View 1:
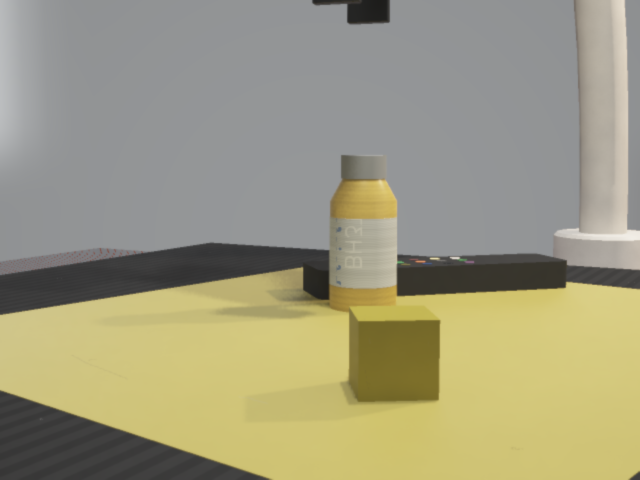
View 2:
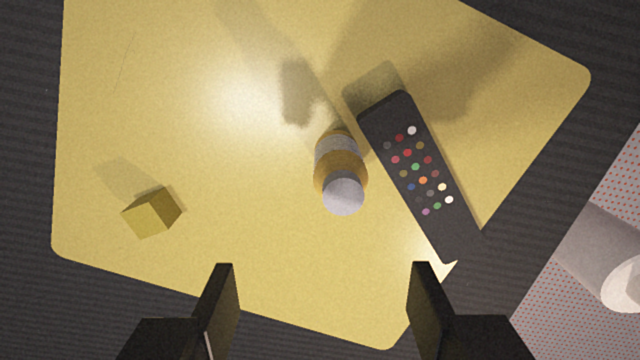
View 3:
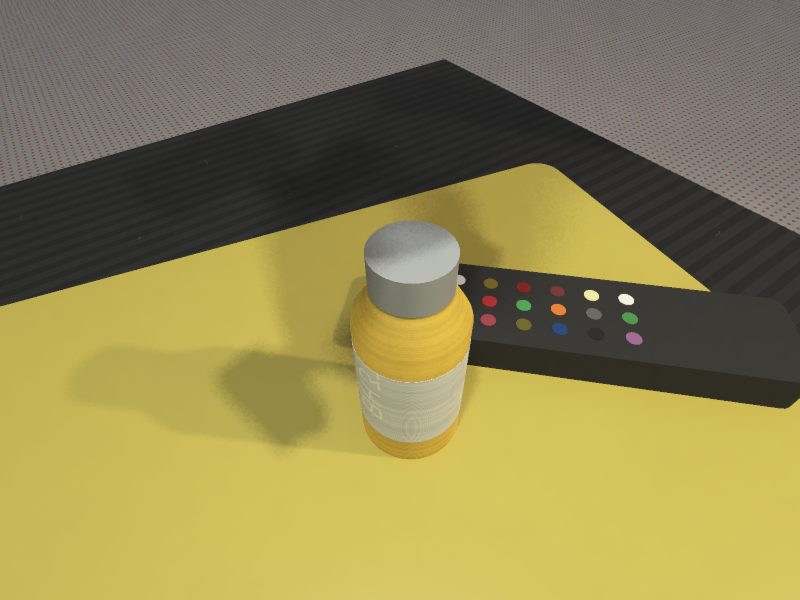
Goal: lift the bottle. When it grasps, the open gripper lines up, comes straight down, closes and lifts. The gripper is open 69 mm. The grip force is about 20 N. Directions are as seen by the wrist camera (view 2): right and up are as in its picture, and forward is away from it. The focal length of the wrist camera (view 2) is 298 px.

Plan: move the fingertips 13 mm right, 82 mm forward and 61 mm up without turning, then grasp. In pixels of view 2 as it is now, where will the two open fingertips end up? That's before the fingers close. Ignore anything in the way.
(289, 153) and (390, 152)

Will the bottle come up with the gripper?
No.

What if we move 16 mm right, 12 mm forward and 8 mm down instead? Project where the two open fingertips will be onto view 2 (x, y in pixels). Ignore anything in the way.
(279, 296) and (435, 295)

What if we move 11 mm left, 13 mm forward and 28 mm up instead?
(221, 214) and (375, 212)
